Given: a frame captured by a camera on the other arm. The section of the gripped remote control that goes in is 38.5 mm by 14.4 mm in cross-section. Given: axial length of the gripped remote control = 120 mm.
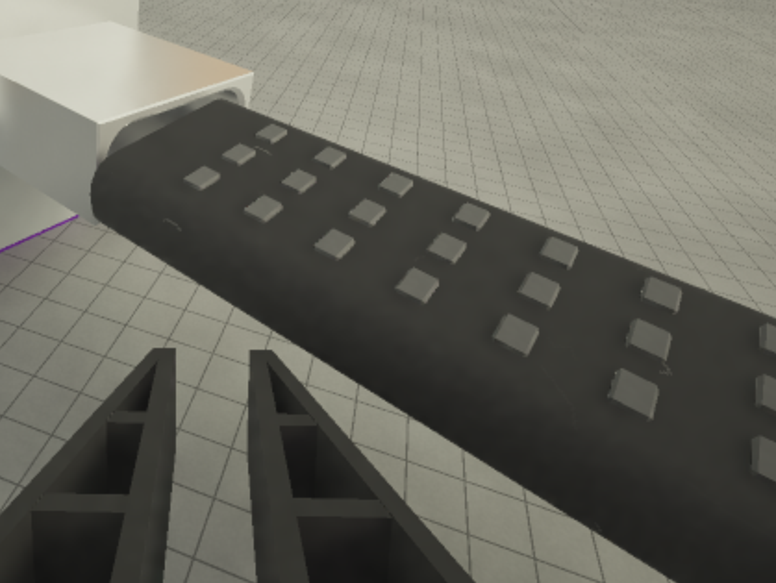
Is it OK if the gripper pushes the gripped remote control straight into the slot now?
Not yet. Roll the gripped remote control 7° clockwise, as seen from its back end. Shift the gripped remote control 4 mm toward the top of the picture and 6 mm further from the camera. Then guide it straight in.

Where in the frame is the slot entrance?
(182, 142)

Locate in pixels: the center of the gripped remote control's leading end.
(165, 155)

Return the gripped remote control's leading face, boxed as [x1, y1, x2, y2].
[91, 101, 226, 217]

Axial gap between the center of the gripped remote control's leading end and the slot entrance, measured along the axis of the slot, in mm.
2 mm

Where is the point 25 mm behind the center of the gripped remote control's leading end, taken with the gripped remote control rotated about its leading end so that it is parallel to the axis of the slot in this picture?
(273, 209)

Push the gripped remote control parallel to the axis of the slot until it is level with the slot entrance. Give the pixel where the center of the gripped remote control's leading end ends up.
(159, 152)
